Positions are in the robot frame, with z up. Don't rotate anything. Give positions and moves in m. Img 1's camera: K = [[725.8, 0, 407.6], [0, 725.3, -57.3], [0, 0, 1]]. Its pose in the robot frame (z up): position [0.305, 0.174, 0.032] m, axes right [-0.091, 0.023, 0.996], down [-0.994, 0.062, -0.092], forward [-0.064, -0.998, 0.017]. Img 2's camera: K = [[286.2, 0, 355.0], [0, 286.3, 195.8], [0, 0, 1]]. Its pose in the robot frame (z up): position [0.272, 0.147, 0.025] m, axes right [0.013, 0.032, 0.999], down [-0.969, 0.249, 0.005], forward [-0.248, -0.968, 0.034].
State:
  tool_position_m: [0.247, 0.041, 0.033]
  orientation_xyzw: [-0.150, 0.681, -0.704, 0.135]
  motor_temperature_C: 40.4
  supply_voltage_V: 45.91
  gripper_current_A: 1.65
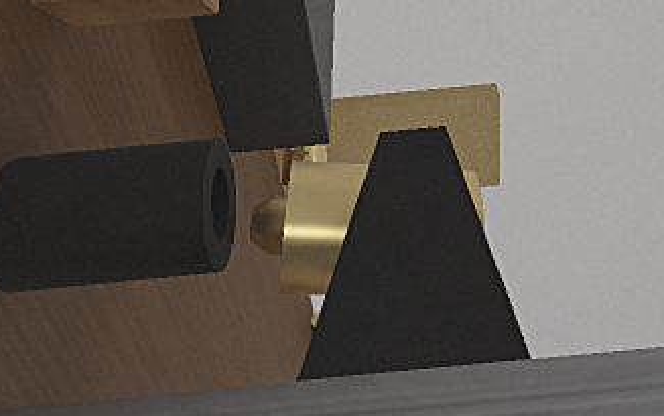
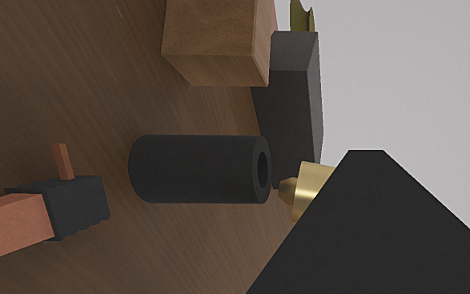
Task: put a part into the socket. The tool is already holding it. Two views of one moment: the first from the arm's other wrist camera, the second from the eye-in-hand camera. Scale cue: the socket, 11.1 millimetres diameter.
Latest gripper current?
1.65 A
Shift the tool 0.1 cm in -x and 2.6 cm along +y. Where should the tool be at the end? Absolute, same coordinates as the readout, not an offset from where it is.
[0.246, 0.067, 0.033]
